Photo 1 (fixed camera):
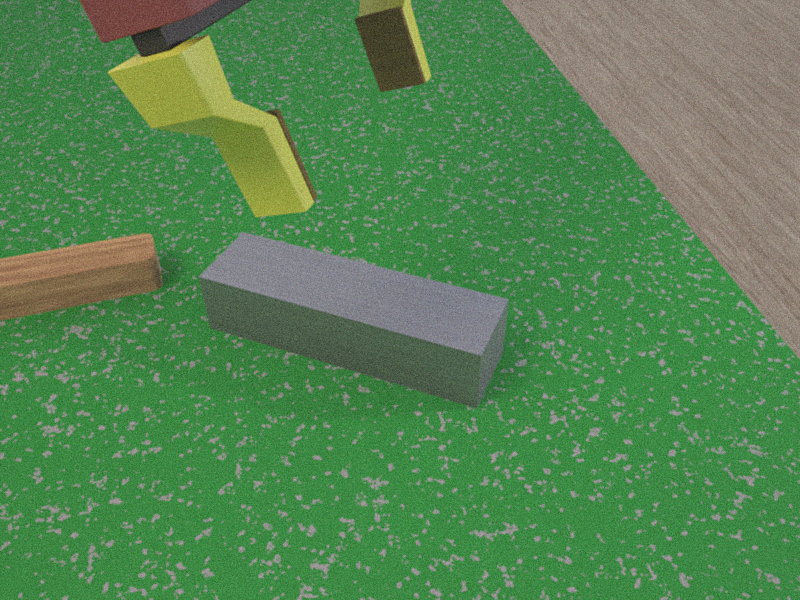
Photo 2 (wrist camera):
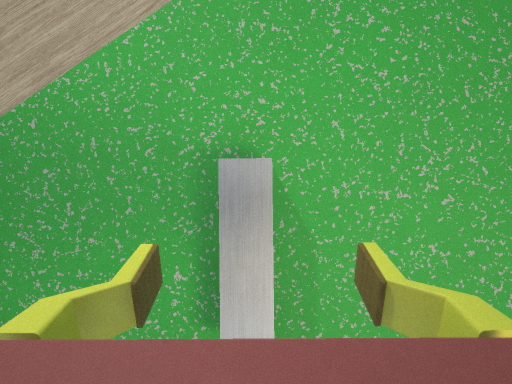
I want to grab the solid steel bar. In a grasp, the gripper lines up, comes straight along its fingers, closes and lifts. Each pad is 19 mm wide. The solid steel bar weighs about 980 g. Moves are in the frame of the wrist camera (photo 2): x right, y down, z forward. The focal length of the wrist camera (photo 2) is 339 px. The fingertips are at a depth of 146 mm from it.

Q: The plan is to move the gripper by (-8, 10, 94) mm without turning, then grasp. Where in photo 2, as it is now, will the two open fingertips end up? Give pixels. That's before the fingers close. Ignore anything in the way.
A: (187, 249) and (305, 249)

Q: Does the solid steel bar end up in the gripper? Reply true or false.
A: true
